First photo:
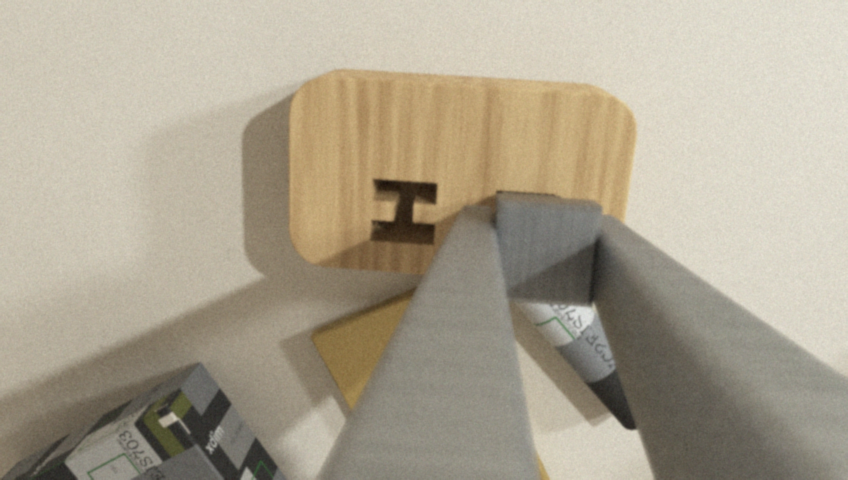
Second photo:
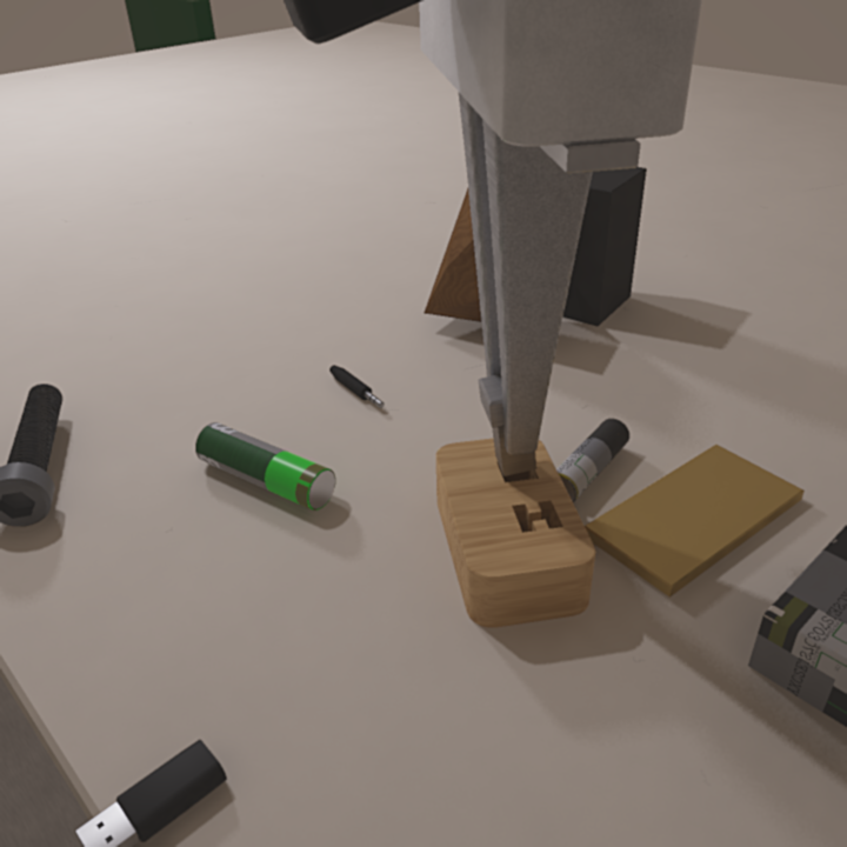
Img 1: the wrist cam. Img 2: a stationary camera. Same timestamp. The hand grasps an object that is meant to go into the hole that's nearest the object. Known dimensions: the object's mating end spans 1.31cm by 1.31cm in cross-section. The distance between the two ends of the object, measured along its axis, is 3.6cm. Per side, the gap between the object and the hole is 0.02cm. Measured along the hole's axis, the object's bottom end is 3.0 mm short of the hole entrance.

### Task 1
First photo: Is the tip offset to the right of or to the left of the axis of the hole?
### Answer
Right
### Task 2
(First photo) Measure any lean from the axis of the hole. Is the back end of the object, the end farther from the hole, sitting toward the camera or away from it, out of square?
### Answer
Toward the camera
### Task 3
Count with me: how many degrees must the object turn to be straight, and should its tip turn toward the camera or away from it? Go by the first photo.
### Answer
6 degrees, toward the camera.
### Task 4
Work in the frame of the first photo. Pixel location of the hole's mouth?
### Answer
[523, 220]
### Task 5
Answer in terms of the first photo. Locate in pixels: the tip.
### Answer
[528, 222]
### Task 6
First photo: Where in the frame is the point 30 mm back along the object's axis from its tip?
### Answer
[542, 248]
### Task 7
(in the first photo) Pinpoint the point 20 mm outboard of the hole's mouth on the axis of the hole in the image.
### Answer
[529, 247]
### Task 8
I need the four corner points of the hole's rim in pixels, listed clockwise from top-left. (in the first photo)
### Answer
[496, 190], [555, 194], [549, 250], [491, 246]
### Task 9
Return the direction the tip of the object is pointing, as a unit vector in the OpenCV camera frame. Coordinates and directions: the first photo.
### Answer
[0.05, -0.18, 0.98]
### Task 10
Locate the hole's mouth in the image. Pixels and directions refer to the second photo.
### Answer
[517, 470]
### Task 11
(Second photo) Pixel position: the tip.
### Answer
[515, 462]
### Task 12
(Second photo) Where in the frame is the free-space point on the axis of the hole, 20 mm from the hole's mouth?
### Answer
[519, 427]
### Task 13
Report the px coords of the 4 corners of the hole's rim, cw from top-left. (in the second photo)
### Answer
[496, 461], [529, 457], [539, 478], [504, 482]
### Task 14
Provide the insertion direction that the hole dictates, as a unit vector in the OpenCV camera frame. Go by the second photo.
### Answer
[0.03, 0.82, 0.57]
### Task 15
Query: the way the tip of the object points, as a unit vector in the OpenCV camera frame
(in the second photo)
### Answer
[0.15, 0.80, 0.57]
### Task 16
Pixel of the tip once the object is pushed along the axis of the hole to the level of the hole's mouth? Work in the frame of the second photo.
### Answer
[515, 468]
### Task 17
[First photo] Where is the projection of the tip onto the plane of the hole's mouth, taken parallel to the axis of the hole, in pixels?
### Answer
[527, 219]
